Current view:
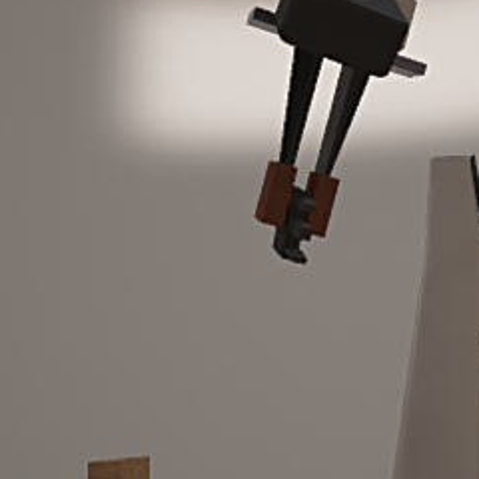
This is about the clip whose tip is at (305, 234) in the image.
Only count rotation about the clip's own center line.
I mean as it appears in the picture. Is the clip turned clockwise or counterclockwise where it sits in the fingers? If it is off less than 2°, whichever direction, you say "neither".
Counterclockwise
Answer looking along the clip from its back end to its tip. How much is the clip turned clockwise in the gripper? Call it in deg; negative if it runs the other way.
5.1
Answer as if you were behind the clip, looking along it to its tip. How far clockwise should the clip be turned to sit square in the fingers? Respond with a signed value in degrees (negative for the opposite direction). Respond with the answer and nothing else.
-5.1
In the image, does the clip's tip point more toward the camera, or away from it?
Toward
